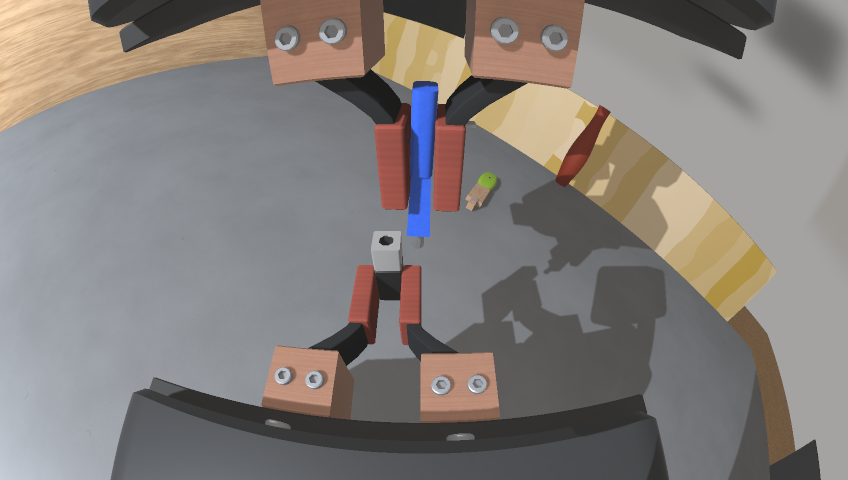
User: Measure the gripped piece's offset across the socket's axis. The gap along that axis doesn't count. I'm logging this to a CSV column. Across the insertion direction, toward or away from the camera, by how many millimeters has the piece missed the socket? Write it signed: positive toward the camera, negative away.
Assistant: 2.7

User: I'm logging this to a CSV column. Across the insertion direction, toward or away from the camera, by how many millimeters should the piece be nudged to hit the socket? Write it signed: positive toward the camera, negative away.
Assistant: -2.7

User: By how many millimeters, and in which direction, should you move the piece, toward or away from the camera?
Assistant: 2.7 mm away from the camera

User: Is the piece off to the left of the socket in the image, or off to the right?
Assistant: It's off to the right.

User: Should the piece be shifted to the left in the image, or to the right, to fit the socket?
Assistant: It should be shifted to the left.

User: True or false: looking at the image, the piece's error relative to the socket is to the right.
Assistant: True

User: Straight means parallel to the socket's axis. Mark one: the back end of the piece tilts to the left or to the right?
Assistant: right
